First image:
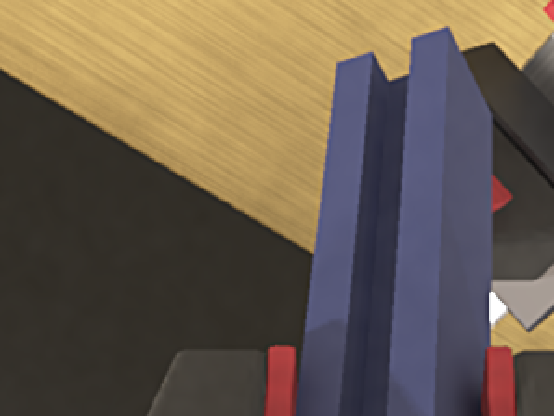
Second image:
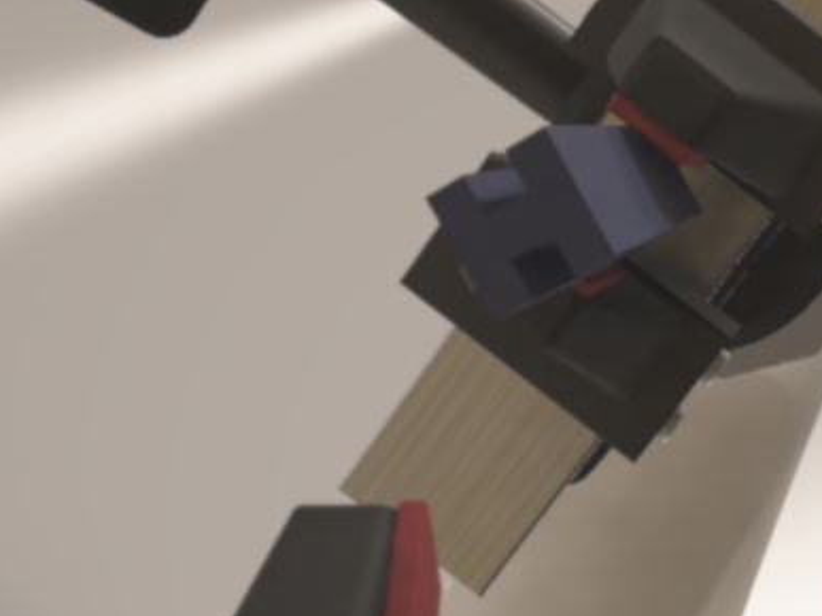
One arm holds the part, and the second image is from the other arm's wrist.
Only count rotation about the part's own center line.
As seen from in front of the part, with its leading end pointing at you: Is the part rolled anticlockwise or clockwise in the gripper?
Clockwise
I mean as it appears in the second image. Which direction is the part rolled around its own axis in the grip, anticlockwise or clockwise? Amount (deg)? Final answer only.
Clockwise, 24°
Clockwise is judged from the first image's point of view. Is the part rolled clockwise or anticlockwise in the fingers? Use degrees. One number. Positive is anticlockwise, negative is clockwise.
24
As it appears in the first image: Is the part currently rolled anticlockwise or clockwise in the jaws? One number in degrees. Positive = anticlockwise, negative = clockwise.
24
